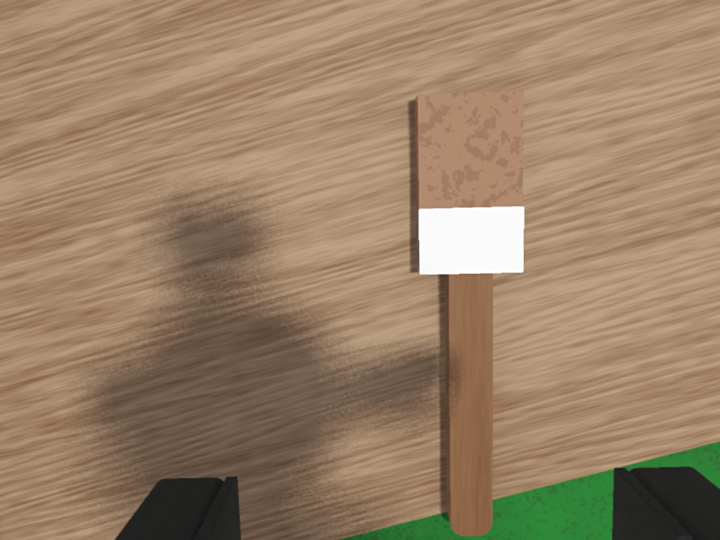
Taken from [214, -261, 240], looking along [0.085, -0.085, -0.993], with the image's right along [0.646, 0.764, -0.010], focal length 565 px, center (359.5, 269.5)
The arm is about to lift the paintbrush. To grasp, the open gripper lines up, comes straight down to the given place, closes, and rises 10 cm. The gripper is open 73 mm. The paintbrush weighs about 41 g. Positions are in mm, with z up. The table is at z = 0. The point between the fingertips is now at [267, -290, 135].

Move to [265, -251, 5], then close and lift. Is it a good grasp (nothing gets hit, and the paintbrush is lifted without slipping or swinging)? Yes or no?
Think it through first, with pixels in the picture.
Open fingertips: [376, 283] and [551, 279]
Their height above the table: 5 mm
Way in: clear.
The fingers overlap it by 8 mm from their tips.
Width at the pads: 41 mm
Once gripped, the pads press on it head-on.
Weight: about 41 g
Center of mass: [468, 281], 2 mm horizontally from the middle of where it's gripped
The pads can hold that.
Answer: Yes
